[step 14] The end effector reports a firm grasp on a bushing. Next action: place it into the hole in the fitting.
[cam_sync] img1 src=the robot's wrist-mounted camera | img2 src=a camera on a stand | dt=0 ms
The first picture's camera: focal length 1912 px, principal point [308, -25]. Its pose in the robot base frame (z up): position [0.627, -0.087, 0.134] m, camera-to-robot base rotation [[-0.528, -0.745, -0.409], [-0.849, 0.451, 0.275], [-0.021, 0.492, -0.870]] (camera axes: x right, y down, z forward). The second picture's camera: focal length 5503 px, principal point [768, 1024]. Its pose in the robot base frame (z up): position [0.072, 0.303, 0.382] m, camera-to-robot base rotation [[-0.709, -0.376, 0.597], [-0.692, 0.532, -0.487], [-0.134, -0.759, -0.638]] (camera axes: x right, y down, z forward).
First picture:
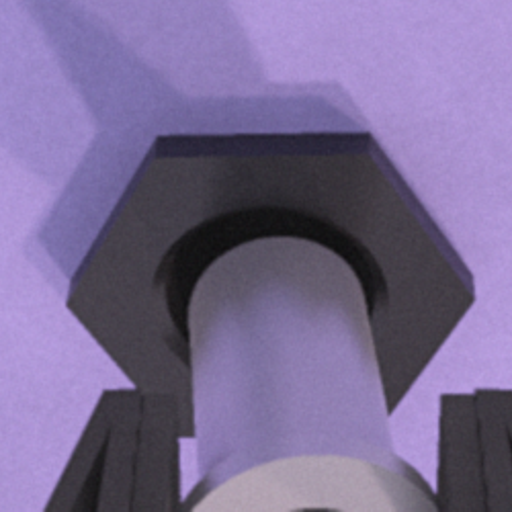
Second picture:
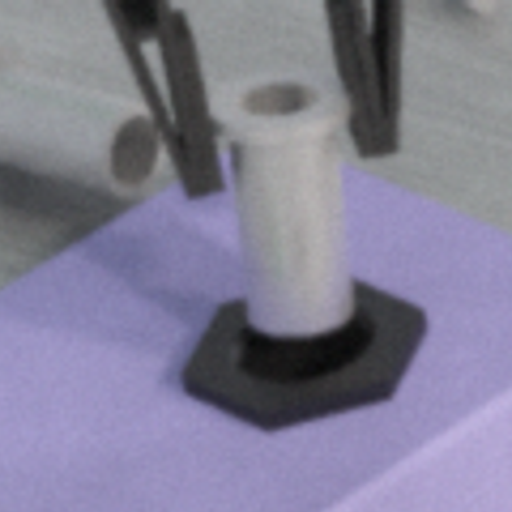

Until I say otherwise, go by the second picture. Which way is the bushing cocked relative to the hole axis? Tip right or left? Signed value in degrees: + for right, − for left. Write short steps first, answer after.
Tip at [301, 312]
20 mm back along its center line: [284, 162]
If it were straight, that would be at [270, 173]
The difference has a component of 16.8 px right
At about 8.26 px/mm, that's 16.8 / 8.26 = 2.0 mm
Its tail end leans asin(2.0 / 20) = 6° that way, so its tip points left
Answer: -6
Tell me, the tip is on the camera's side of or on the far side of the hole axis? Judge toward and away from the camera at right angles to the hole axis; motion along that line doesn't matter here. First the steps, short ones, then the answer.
The second picture: tip at [301, 312], hole at [302, 341]
The first picture: tip at [277, 312], hole at [269, 303]
Let g be the gap along the axis, d the offset away from the second picture's camera, and s the offset to the right in the second picture
s ≈ 0.6 mm
In the second picture it looks 3.5 mm out along the axis: 0.85 g + 0.53 d = 3.5
In the first picture it looks 0.7 mm out along the axis: 0.63 g - 0.77 d = 0.7
Solving: g = 3.1 mm, d = 1.6 mm
Answer: far side
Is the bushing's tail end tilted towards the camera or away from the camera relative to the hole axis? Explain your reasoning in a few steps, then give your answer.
If it were straight, the bushing would be seen about 59° from end-on
It's seen about 65° from end-on
Its tail end leans 65 - 59 = 6° away from the camera, so its tip points towards the camera
Answer: away
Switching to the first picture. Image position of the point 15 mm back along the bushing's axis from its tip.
[293, 437]
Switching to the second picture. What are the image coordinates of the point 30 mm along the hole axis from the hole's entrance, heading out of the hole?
[255, 132]
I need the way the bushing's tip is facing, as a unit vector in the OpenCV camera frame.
[0.05, 0.84, 0.54]
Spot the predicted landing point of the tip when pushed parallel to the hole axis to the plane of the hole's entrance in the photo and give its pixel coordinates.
[305, 333]
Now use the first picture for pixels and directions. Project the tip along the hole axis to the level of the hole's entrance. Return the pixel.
[278, 286]
